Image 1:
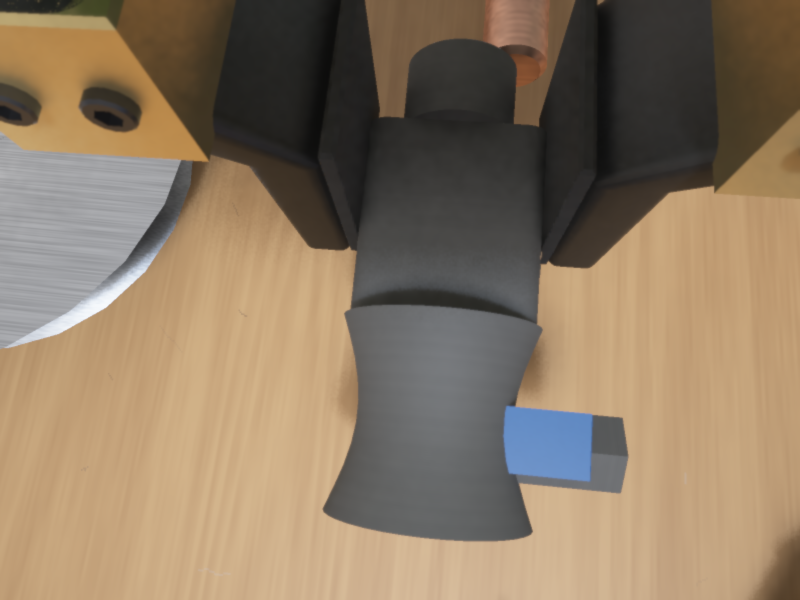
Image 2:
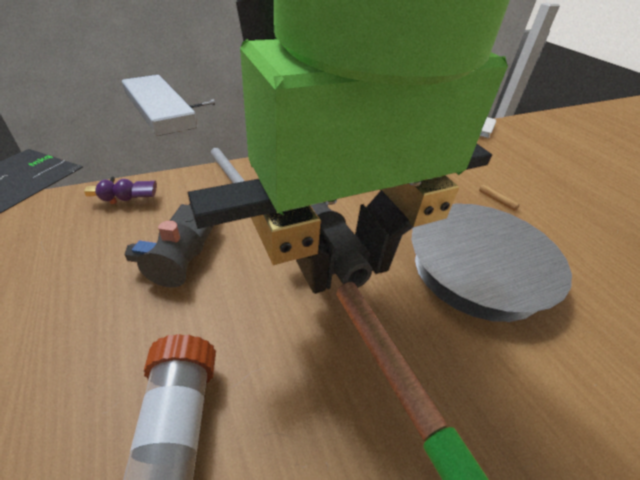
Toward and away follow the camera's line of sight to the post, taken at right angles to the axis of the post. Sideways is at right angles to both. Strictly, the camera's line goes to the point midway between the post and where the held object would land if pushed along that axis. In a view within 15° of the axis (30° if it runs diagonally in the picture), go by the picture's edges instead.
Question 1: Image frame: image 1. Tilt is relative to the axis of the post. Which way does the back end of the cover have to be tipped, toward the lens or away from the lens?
Toward the lens
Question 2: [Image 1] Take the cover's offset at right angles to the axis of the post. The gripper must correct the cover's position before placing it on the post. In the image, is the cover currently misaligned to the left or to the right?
To the left
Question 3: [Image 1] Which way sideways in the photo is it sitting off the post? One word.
left
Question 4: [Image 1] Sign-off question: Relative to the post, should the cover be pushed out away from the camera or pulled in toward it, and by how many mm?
Out away from the camera, 3 mm
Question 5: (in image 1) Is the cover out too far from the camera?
No
